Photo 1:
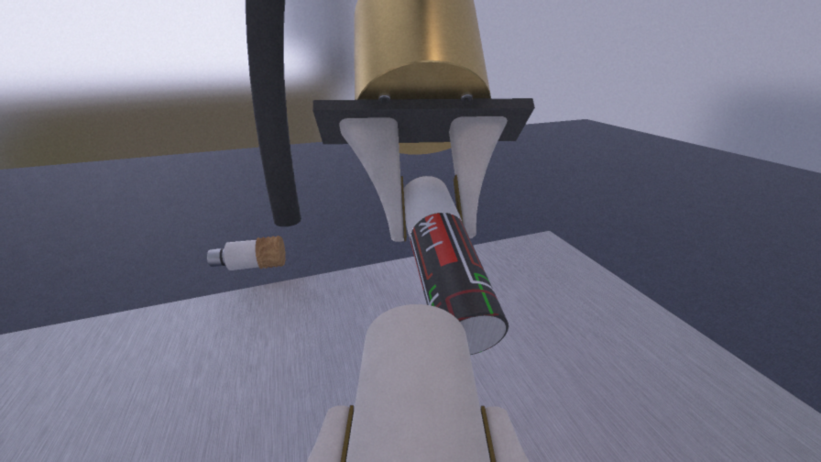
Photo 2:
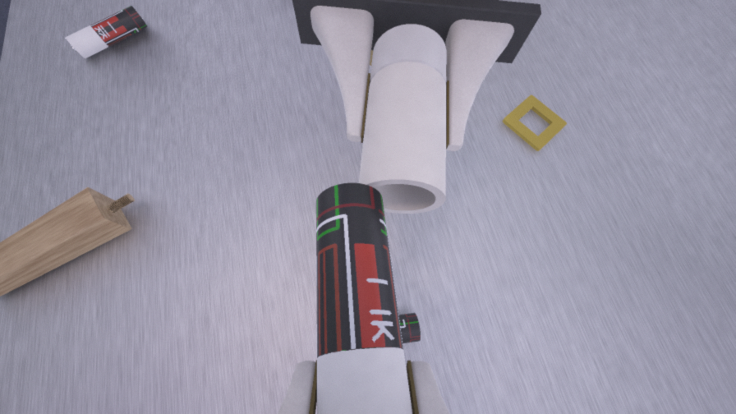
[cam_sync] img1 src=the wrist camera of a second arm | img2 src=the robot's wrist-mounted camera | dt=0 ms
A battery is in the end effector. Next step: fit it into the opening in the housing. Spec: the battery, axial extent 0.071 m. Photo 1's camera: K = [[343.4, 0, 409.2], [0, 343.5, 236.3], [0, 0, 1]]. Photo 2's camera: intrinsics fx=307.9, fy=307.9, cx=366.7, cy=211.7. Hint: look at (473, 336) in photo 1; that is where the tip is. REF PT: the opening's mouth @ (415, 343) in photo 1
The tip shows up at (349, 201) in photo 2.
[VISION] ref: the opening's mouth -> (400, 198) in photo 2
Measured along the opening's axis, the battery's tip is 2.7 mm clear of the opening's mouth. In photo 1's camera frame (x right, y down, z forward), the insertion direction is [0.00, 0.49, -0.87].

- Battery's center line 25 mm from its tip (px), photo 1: (450, 272)
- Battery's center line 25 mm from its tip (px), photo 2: (354, 277)
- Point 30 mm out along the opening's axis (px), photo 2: (395, 295)
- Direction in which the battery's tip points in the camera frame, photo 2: [-0.09, -0.85, 0.51]
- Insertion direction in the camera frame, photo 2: [0.09, -0.94, 0.34]
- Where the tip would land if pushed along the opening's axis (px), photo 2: (350, 193)
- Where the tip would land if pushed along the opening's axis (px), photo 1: (474, 343)
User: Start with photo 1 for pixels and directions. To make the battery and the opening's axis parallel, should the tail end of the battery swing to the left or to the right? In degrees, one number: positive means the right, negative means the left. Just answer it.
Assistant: 8
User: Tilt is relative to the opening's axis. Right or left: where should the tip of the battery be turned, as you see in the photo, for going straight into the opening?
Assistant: left
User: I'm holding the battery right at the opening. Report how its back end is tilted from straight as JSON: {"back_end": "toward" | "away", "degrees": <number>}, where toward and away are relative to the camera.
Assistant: {"back_end": "toward", "degrees": 13}
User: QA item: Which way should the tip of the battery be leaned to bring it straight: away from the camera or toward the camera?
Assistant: The tip should be leaned 13° toward the camera.
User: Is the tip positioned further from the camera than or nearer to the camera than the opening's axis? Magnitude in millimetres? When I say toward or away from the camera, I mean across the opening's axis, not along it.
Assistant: 2 mm further
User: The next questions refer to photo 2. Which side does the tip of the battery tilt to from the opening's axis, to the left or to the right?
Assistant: Left
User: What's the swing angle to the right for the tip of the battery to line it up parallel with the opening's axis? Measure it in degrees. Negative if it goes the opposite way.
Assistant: 10
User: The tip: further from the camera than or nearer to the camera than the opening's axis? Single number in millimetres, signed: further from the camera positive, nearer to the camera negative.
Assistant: 0
